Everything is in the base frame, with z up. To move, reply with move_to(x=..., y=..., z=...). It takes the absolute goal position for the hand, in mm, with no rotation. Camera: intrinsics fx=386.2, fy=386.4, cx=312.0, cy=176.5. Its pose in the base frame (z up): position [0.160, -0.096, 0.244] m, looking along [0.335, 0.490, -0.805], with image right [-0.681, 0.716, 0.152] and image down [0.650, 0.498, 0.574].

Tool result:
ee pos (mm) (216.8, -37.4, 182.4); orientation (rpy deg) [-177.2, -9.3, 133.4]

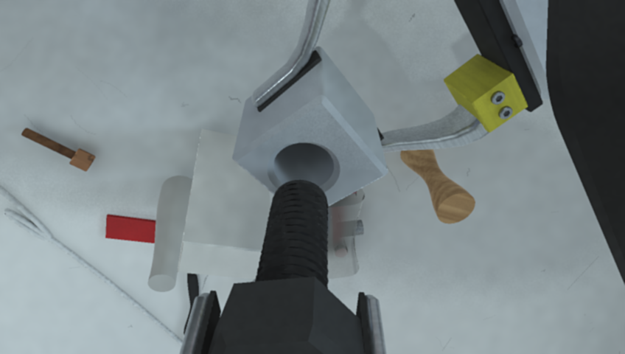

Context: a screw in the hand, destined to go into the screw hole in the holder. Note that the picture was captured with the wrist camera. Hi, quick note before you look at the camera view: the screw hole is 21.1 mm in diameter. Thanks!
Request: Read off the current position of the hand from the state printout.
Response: (216.8, -37.4, 182.4)

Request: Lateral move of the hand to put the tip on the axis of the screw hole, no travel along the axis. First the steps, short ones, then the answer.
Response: Now at (216.8, -37.4, 182.4)
Move by (-8.4, -6.4, 1.1)
x: 216.8 - 8.4 = 208.4
y: -37.4 - 6.4 = -43.8
z: 182.4 + 1.1 = 183.5
Final answer: move_to(x=208.4, y=-43.8, z=183.5)

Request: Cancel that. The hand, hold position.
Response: move_to(x=216.8, y=-37.4, z=182.4)
